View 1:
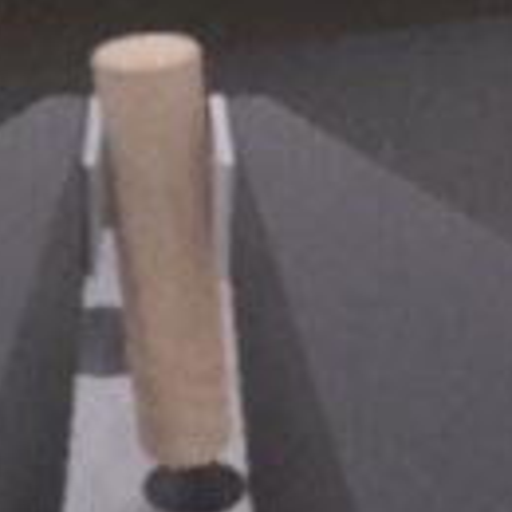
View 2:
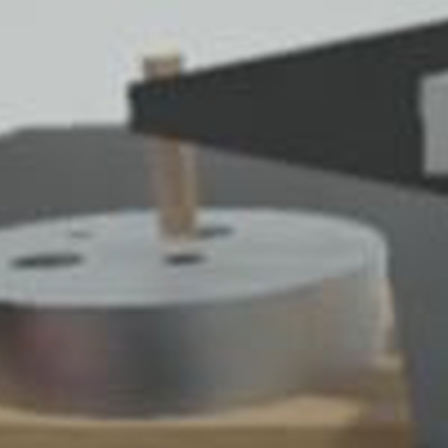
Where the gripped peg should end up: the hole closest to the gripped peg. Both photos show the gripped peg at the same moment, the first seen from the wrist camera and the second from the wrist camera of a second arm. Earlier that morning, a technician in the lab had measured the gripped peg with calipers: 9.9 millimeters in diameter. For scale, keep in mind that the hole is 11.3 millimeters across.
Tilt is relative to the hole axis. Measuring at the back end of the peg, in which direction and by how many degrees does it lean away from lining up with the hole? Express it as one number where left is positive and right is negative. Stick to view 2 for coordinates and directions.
+3°
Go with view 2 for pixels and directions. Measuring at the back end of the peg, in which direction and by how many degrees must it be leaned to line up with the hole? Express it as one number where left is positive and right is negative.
-3°
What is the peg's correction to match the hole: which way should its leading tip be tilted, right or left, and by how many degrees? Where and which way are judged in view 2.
Left, 3 degrees
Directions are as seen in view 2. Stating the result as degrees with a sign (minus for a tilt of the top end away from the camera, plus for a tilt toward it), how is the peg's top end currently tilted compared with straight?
+5°
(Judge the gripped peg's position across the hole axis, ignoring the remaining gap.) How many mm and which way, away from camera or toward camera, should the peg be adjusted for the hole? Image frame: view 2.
1 mm away from the camera.
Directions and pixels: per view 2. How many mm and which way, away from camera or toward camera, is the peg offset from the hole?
1 mm toward the camera.
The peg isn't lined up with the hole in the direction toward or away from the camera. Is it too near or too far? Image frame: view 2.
Too near
